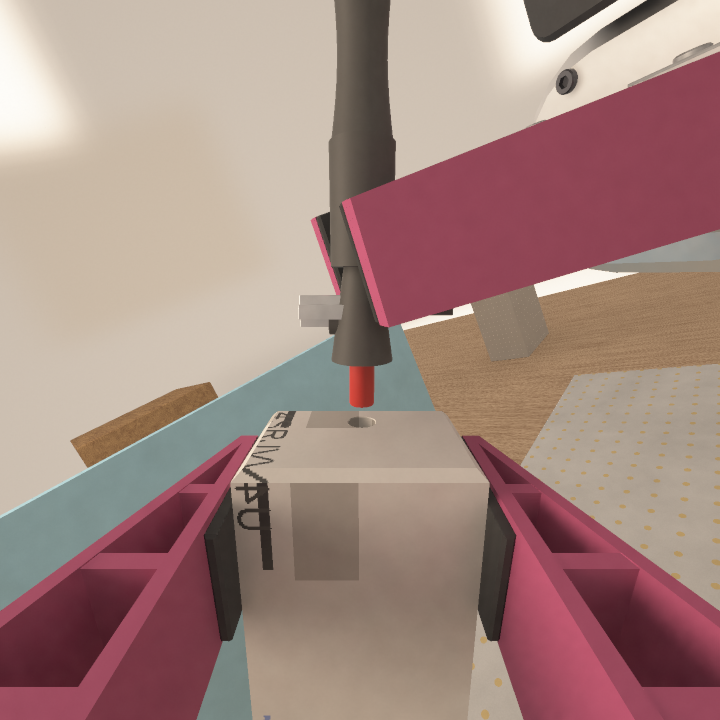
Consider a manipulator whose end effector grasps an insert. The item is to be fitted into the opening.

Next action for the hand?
It's lined up and straight, so slide it straight in.
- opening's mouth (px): (361, 421)
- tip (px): (361, 403)
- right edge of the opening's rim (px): (375, 421)
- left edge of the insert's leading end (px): (349, 403)
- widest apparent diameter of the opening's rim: 27 px
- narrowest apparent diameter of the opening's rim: 11 px
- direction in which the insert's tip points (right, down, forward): [0.00, 0.97, 0.23]
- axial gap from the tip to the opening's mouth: 3.5 mm
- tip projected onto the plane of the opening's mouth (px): (361, 421)
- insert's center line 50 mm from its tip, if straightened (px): (362, 76)
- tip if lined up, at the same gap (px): (361, 403)
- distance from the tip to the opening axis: 0.0 mm
